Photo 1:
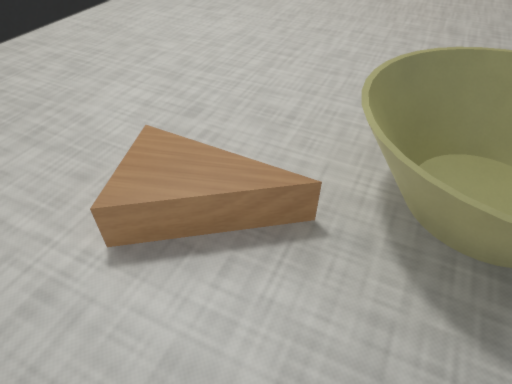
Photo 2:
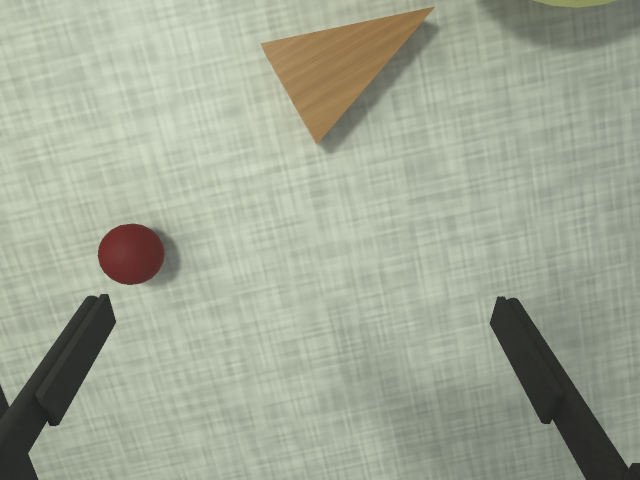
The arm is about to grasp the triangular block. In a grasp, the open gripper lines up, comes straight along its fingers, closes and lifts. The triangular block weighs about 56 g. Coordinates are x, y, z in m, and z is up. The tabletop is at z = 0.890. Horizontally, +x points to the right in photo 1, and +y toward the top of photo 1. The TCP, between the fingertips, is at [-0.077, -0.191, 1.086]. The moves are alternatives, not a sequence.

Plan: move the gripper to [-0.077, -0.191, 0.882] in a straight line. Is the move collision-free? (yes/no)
no

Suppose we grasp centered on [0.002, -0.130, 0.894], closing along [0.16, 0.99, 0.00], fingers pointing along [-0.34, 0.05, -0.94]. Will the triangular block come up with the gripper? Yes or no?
Yes

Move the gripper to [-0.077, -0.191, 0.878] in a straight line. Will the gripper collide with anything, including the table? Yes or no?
Yes

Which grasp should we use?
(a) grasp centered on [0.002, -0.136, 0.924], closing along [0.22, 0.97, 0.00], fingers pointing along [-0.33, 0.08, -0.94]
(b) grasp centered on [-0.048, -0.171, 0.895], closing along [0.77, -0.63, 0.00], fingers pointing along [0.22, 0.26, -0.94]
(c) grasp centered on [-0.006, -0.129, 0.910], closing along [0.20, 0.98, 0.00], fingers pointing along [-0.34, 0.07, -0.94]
(c)

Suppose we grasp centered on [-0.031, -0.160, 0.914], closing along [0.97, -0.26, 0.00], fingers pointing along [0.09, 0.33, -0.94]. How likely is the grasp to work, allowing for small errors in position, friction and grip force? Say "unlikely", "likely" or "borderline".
borderline

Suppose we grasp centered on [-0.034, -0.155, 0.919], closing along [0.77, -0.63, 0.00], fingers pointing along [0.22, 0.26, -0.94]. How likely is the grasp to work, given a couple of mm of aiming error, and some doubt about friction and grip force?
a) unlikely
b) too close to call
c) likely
a

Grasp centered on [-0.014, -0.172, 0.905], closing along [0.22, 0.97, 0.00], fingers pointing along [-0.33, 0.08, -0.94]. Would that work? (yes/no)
no

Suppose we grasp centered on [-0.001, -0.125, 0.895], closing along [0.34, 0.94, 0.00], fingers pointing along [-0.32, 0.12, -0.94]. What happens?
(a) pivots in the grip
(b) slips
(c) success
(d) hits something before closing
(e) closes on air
c
